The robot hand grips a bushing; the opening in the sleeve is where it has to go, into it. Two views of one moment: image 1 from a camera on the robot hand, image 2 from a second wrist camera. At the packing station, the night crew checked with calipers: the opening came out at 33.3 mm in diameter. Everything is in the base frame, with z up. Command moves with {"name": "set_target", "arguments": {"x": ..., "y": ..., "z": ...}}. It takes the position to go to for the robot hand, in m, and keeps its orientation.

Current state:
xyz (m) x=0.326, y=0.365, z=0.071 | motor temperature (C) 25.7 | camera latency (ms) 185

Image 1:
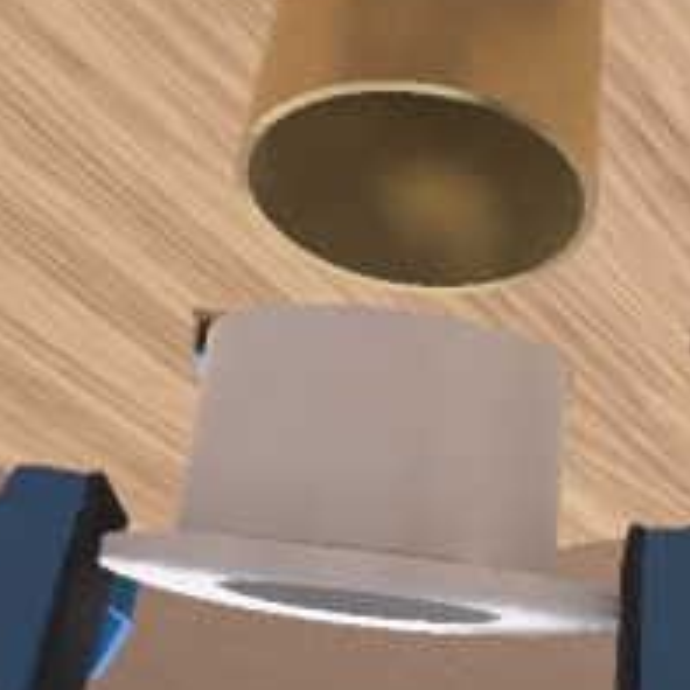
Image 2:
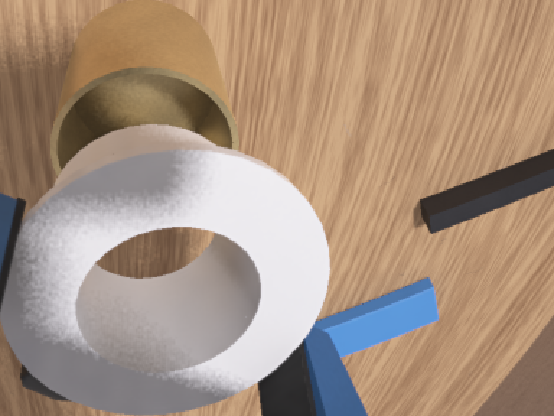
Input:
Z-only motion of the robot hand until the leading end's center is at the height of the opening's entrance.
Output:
{"name": "set_target", "arguments": {"x": 0.326, "y": 0.365, "z": 0.053}}

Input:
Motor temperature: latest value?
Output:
25.7 C

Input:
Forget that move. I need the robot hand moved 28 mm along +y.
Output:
{"name": "set_target", "arguments": {"x": 0.326, "y": 0.393, "z": 0.071}}
